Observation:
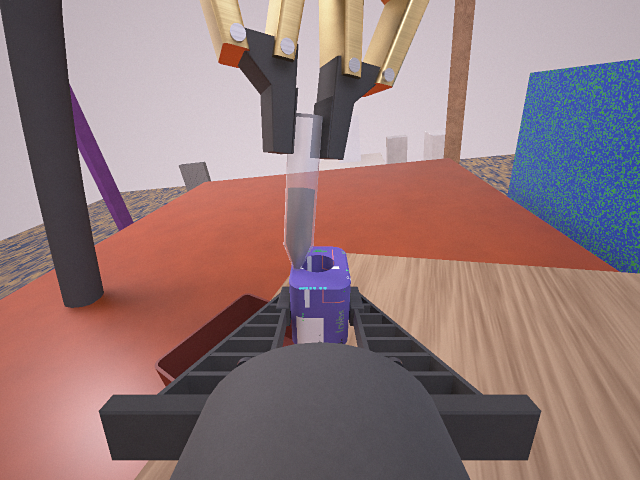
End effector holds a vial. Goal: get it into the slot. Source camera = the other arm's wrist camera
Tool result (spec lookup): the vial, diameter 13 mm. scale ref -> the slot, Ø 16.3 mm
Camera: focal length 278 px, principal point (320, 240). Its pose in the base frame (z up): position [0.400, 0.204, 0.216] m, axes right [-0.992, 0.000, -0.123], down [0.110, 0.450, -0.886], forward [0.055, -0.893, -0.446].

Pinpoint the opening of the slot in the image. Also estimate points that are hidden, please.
(317, 263)
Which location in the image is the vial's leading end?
(297, 269)
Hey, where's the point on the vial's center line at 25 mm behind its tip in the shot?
(300, 215)
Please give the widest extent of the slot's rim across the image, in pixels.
34
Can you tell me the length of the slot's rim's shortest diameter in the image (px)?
17
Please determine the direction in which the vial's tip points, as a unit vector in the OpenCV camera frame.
[-0.08, 0.95, 0.31]
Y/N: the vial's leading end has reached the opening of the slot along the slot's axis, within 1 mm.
Yes
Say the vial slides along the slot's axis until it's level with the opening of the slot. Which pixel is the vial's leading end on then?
(297, 269)
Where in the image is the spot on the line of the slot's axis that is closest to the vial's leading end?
(317, 262)
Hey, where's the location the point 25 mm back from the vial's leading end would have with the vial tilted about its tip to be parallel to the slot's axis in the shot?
(295, 217)
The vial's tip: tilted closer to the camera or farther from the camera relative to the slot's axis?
Closer
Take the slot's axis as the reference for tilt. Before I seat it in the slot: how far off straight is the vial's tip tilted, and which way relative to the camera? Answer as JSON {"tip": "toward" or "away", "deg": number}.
{"tip": "toward", "deg": 7}
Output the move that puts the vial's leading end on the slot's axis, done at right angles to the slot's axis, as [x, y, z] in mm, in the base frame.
[-9.0, -6.1, -1.3]
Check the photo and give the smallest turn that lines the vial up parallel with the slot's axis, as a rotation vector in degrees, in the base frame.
[-7, 4, -1]
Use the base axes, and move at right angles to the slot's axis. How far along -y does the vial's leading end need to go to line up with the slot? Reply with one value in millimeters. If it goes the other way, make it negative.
6.1
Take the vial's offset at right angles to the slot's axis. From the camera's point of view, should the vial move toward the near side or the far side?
Toward the far side.
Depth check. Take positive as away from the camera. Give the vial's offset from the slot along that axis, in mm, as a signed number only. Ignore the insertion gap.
-5.7
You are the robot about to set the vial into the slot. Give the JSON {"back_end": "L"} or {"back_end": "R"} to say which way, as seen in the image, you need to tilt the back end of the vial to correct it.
{"back_end": "L"}
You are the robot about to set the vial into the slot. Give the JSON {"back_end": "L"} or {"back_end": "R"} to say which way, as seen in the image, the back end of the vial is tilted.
{"back_end": "R"}
